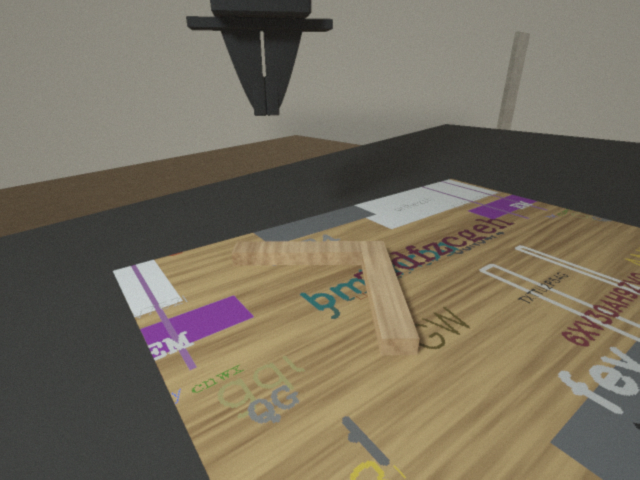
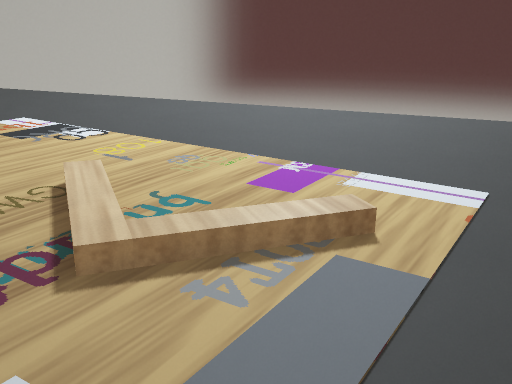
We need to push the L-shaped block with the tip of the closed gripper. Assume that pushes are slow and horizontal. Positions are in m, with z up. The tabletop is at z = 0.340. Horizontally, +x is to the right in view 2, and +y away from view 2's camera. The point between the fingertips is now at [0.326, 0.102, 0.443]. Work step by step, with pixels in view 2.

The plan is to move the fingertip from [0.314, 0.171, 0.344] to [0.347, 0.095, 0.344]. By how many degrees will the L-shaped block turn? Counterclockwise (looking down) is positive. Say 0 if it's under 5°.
Center of mass: [162, 213]
Path: [285, 186] to [392, 250]
Looking along the push, its line passes 0.066 m left of the center of mass.
Pushing on the left turns it clockwise.
Answer: -29
